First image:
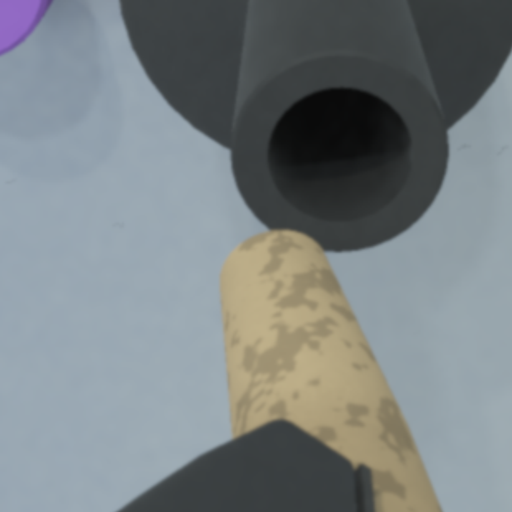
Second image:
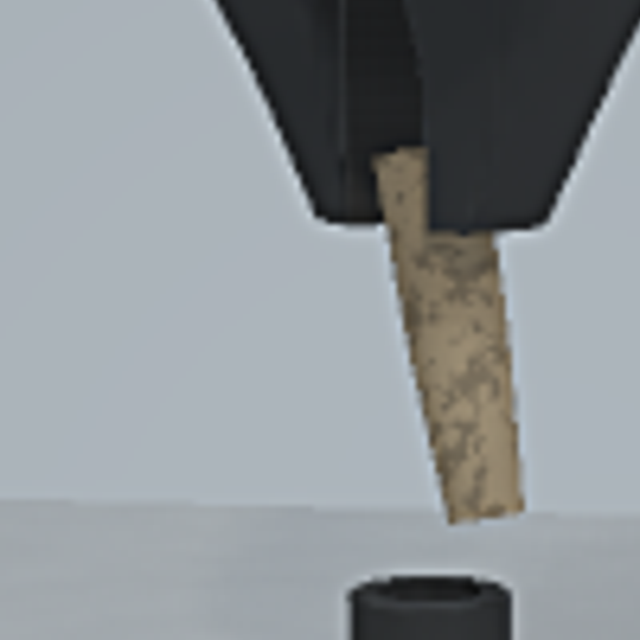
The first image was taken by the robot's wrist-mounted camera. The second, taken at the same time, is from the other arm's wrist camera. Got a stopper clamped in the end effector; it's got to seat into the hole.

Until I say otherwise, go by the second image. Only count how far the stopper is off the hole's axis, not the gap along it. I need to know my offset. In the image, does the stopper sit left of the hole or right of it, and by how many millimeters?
Right of it, 7 mm

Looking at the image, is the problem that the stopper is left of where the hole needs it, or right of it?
It's right of it.

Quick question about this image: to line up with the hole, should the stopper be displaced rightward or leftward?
It should be displaced leftward.

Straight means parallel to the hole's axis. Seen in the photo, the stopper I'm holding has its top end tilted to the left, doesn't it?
Yes

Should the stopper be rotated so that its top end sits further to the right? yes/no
yes

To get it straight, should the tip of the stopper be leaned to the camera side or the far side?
Lean it 7.9° to the far side.

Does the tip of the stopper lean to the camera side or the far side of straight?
It leans to the camera side, by 7.9°.

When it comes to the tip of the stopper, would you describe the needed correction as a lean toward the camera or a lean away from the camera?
Away

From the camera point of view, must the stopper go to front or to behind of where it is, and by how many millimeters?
To front, 7 mm

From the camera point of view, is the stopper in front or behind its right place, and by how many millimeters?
Behind, 7 mm
